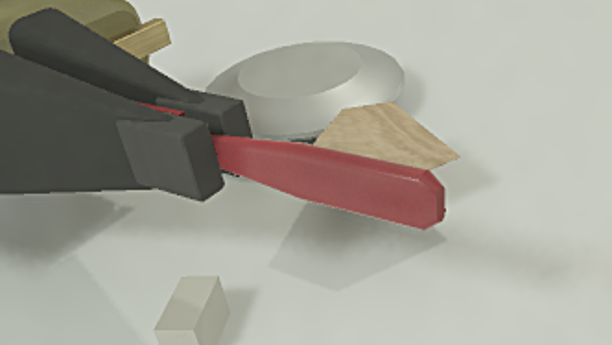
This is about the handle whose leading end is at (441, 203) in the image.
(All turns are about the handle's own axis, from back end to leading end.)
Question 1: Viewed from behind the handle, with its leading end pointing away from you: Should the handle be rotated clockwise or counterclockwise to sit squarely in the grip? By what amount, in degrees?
clockwise, 7 degrees
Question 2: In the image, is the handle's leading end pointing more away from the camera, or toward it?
toward
